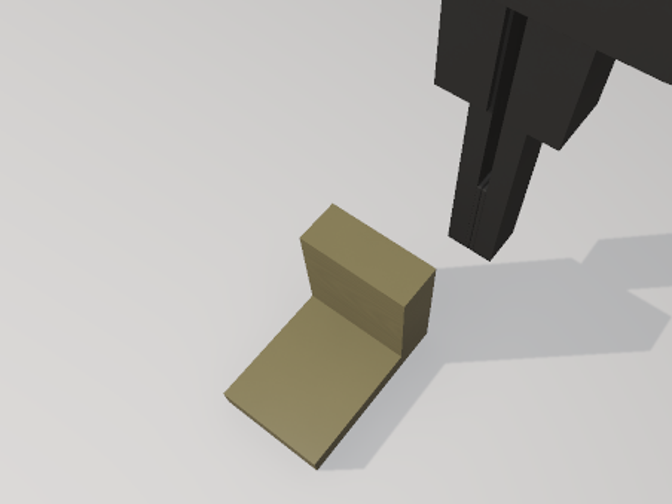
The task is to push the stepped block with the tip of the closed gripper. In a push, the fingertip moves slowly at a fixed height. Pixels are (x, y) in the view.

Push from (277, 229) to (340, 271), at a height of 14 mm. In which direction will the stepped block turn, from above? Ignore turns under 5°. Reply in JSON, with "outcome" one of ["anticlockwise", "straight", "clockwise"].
{"outcome": "clockwise"}
